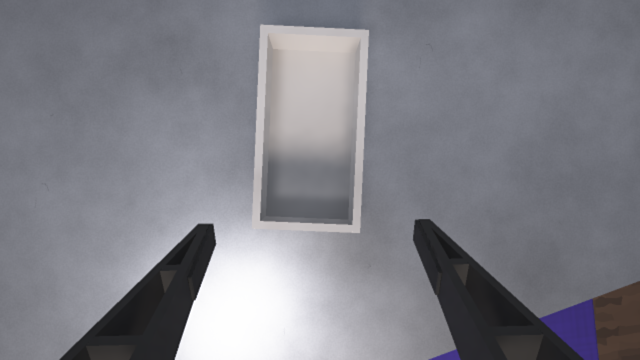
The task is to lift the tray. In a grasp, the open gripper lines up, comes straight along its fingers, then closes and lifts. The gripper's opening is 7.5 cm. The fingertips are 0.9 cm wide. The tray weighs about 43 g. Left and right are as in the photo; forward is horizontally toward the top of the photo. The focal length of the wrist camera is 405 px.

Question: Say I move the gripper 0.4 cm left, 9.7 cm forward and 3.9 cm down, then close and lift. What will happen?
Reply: The fingers miss it, and close on air.

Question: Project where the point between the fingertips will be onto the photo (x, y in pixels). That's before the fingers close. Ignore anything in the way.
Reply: [306, 14]
